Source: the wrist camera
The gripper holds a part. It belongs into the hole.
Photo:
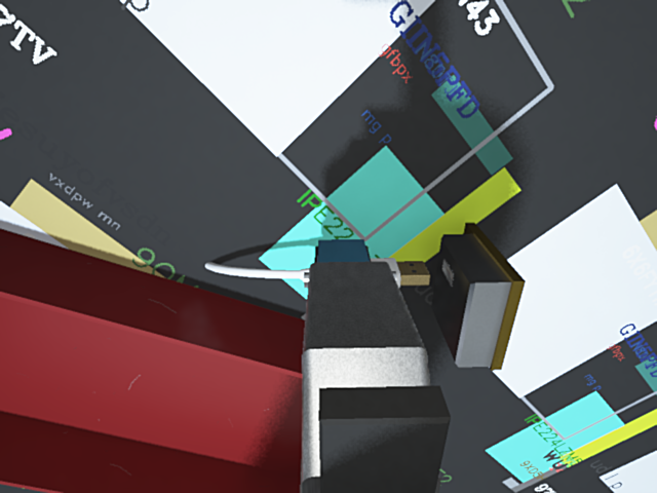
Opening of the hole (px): [447, 272]
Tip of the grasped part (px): [426, 272]
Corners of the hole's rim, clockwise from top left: [444, 259], [453, 274], [451, 285], [442, 269]
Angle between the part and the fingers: 90 deg
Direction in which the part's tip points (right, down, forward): [1.00, -0.01, 0.01]
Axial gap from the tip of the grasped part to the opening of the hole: 9.0 mm
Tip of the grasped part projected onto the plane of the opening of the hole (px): [447, 272]
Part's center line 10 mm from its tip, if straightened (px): [401, 273]

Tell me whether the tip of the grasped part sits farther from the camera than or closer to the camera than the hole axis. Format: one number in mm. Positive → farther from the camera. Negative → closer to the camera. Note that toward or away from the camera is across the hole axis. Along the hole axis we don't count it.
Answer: -0.2

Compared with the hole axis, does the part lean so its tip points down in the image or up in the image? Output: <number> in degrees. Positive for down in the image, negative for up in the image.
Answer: 0
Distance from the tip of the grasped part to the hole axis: 0.2 mm
